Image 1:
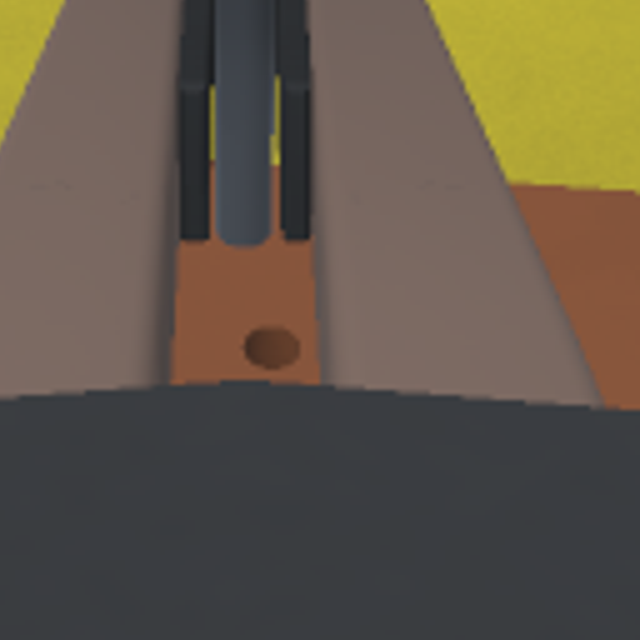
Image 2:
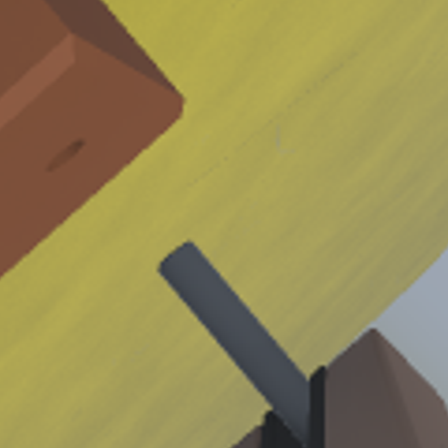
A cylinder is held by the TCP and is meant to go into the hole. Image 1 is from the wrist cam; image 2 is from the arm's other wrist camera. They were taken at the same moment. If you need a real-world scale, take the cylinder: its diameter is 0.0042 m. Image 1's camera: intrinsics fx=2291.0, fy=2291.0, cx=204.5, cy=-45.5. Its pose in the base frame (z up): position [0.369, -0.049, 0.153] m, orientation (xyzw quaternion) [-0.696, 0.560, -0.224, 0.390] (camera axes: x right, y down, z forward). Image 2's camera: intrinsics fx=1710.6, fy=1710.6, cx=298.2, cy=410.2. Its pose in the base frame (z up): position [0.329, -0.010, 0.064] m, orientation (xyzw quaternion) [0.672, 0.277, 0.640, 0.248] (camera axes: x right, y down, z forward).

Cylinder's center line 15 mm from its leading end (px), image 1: (244, 72)
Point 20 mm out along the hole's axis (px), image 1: (274, 156)
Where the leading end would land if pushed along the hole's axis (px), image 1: (243, 358)
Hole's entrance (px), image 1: (272, 347)
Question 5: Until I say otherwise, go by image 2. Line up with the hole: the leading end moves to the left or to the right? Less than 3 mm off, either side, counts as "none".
none
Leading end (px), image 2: (173, 254)
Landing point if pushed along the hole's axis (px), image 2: (77, 139)
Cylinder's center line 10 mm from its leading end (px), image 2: (244, 338)
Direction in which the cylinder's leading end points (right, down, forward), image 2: [-0.64, -0.77, 0.02]
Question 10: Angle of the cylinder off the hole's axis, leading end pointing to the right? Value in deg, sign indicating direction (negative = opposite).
0
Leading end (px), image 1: (243, 231)
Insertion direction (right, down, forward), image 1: [0.01, 0.79, 0.61]
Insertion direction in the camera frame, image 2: [-0.64, -0.77, 0.04]
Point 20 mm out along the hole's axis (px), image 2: (204, 322)
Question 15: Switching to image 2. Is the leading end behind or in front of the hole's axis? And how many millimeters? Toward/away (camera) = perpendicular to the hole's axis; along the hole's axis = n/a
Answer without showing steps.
1.7 mm in front
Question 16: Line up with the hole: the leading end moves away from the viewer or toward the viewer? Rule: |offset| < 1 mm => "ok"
Away
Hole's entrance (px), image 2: (65, 155)
